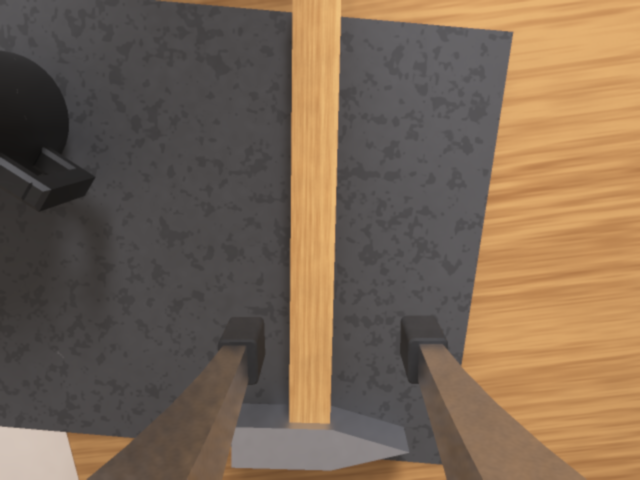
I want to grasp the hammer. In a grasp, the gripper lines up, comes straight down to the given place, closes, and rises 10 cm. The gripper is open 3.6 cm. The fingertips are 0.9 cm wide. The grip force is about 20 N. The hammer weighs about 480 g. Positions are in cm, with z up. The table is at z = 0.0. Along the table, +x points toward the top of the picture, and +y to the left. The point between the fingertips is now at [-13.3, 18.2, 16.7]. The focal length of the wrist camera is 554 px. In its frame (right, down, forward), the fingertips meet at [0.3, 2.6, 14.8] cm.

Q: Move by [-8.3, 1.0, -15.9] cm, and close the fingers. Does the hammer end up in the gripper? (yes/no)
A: yes
